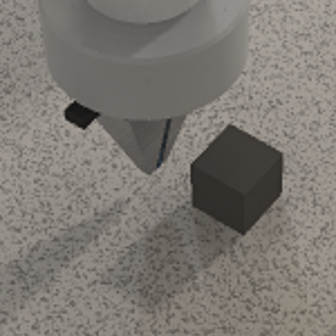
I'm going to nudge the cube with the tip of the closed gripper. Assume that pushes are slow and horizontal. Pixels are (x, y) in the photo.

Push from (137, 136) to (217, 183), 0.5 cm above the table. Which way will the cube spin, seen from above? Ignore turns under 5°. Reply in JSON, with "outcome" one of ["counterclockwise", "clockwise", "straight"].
{"outcome": "straight"}
